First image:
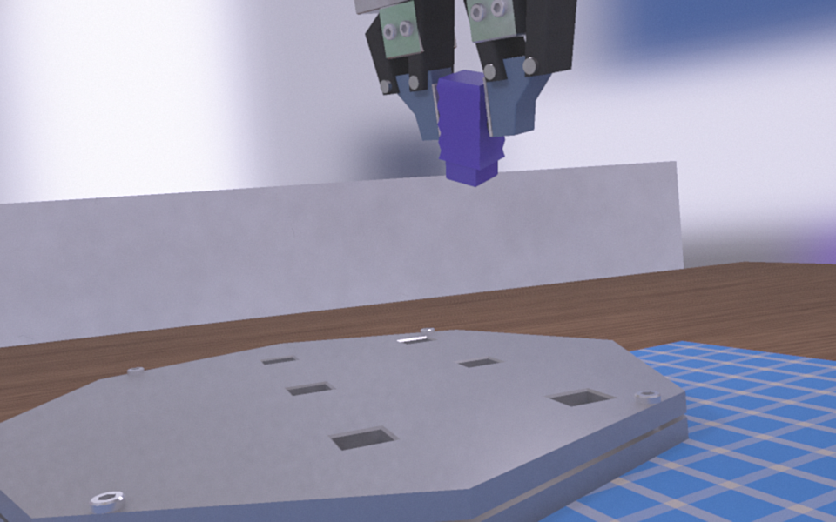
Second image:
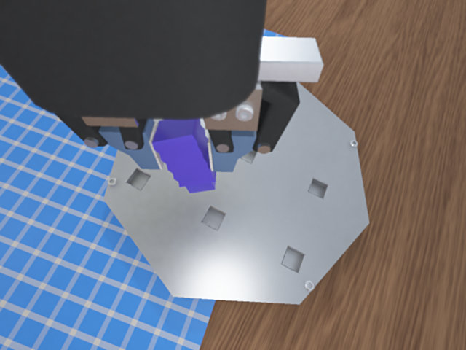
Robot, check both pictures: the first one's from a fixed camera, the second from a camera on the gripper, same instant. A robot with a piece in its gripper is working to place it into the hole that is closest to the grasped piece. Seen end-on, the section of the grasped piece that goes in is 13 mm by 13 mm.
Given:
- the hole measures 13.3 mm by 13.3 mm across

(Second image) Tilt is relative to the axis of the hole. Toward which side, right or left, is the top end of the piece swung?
left
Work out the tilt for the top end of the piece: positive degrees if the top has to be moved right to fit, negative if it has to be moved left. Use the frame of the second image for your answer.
+19.6°
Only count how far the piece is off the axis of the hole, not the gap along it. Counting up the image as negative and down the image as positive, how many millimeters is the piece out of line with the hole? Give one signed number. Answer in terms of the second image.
-4.4 mm
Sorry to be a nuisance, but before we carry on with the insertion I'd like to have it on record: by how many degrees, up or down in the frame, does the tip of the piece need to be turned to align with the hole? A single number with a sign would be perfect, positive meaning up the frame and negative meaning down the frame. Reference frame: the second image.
+17.5°
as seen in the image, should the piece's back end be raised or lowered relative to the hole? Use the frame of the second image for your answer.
it should be lowered.
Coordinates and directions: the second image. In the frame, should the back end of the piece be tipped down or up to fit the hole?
down
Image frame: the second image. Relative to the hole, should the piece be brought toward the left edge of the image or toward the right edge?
It should be brought toward the right edge.
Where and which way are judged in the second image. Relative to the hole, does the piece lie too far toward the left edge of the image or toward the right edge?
It lies too far toward the left edge.
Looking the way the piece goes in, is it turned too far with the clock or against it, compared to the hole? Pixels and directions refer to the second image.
Against it
